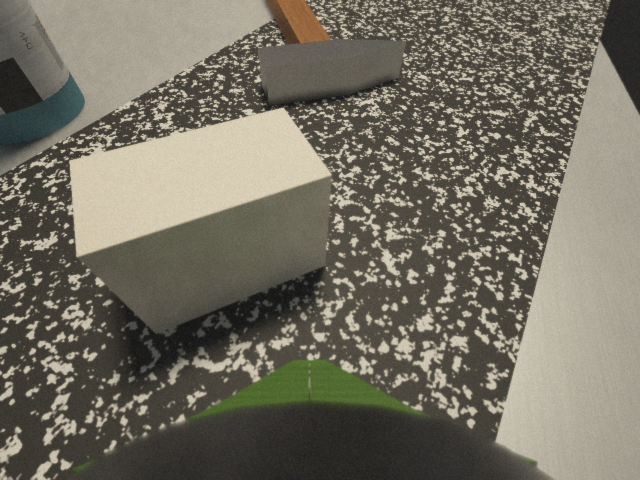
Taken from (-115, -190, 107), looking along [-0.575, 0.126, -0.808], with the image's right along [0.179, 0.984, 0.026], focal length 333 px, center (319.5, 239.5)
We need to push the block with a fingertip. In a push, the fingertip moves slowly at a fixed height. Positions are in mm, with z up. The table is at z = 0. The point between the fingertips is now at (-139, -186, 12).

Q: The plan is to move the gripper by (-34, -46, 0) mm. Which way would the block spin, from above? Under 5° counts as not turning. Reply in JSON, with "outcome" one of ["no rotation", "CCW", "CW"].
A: {"outcome": "CW"}

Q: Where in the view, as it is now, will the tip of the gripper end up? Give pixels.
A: (148, 287)

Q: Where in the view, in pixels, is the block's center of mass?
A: (219, 222)

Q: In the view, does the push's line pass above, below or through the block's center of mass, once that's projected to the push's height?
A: Below it
